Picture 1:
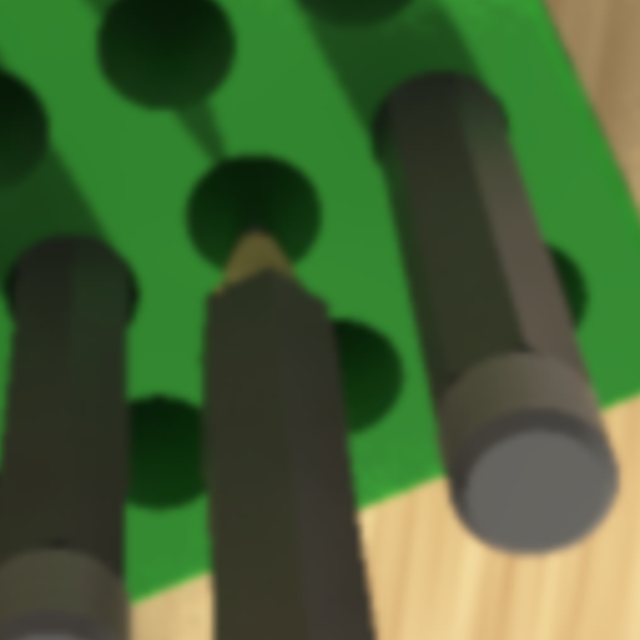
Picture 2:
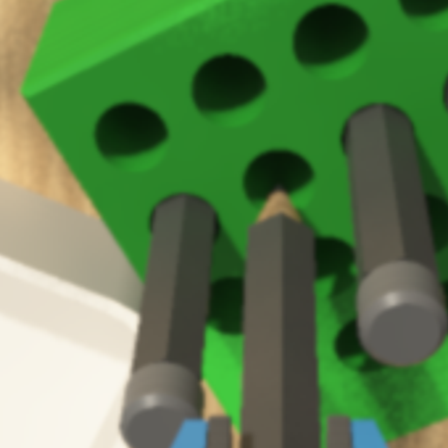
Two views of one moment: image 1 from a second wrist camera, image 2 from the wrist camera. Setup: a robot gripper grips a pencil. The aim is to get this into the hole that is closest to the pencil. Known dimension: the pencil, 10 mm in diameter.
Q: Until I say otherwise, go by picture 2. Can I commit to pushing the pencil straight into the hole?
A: Yes. It's lined up and straight, so guide it straight in.
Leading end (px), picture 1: [254, 229]
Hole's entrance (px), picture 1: [253, 216]
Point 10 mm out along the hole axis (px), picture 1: [259, 274]
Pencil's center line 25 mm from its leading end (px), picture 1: [269, 390]
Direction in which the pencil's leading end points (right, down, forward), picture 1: [0.01, -0.36, 0.93]
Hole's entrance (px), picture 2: [279, 182]
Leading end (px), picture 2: [279, 189]
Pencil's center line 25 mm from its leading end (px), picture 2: [279, 277]
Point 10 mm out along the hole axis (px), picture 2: [279, 215]
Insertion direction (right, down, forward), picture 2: [0.00, -0.60, 0.80]
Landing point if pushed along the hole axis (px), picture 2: [279, 182]
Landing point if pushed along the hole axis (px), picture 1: [253, 216]
